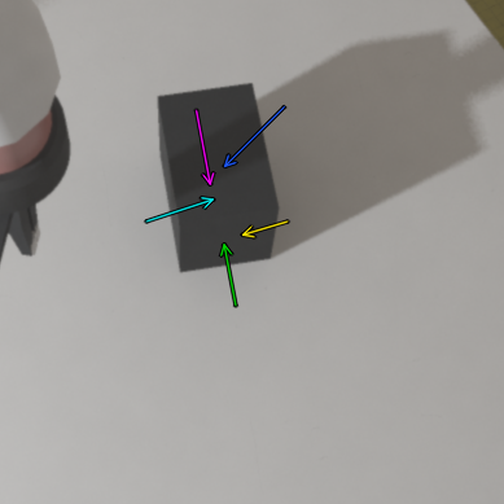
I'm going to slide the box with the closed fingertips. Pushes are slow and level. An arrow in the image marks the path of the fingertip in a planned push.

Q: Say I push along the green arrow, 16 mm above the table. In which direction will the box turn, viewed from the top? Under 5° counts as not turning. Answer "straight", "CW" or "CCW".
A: straight
